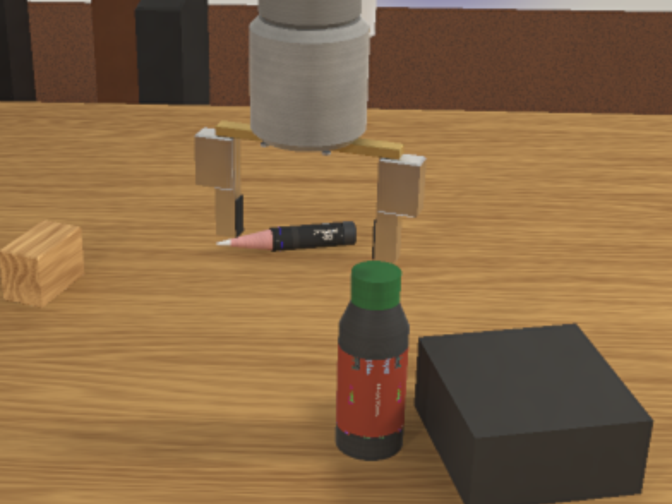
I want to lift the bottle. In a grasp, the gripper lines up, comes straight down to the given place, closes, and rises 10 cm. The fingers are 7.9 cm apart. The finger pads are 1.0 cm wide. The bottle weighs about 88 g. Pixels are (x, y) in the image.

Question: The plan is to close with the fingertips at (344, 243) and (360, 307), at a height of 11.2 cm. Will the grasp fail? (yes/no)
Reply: yes
